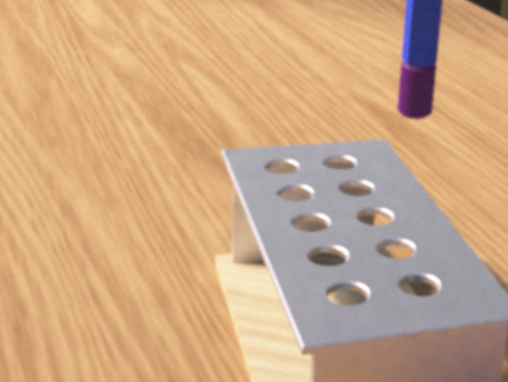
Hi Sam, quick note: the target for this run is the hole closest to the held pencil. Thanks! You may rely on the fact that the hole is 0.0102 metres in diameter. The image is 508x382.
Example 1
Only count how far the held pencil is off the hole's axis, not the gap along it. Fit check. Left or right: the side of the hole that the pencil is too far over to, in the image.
Right
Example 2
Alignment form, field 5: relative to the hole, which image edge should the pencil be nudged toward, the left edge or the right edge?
Left edge
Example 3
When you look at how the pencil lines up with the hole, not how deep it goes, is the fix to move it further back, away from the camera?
Yes
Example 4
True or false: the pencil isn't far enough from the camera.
True
